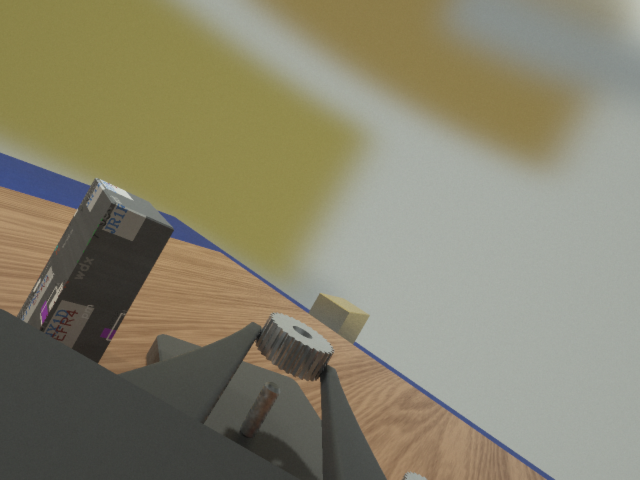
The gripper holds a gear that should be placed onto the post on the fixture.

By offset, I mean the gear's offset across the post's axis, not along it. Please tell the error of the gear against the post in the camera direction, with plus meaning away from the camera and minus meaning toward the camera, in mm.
+7.4 mm

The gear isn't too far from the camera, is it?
Yes, it is.

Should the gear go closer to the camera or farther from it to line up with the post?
Closer
